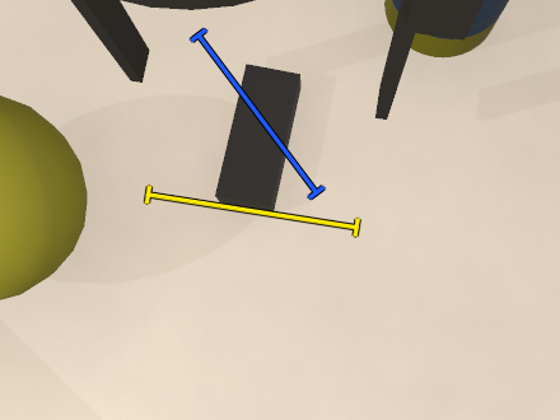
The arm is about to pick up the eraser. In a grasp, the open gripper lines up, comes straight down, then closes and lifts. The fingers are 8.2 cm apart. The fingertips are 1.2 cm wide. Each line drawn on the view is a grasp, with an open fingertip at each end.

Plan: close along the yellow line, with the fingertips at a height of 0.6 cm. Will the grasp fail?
No
